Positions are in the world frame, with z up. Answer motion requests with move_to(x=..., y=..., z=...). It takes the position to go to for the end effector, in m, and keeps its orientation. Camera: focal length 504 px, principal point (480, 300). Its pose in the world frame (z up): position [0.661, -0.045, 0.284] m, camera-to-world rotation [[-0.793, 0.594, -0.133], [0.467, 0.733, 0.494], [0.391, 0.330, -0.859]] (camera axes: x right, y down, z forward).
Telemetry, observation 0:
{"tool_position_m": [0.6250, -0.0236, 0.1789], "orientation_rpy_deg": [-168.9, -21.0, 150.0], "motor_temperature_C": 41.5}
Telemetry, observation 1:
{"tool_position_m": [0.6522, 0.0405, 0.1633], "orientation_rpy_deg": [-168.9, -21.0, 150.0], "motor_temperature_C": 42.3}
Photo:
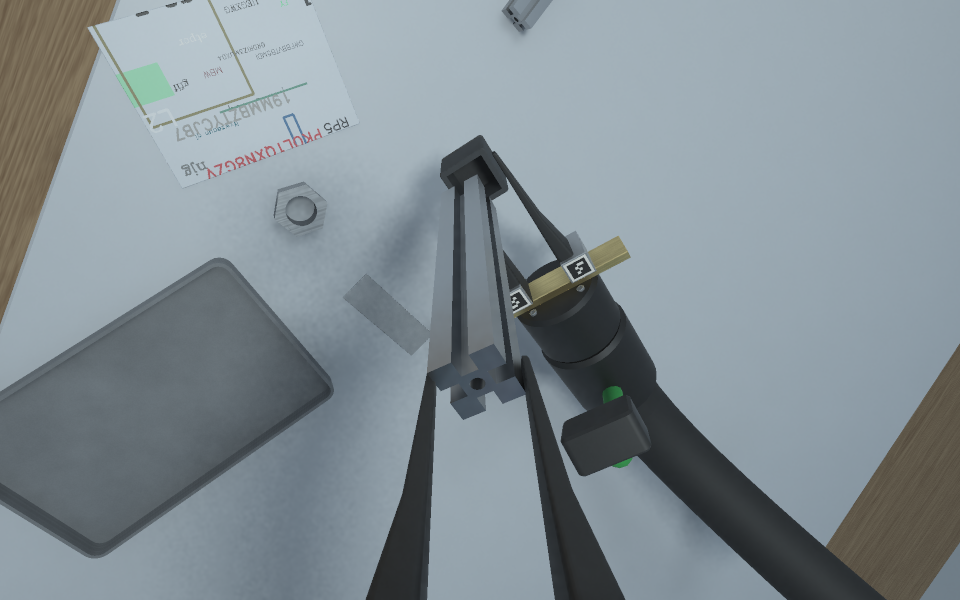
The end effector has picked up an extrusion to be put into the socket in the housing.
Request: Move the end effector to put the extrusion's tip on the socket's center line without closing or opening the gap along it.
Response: move_to(x=0.6484, y=0.0396, z=0.1650)
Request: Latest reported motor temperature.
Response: 42.3 C
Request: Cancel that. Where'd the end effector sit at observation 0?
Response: [0.6250, -0.0236, 0.1789]
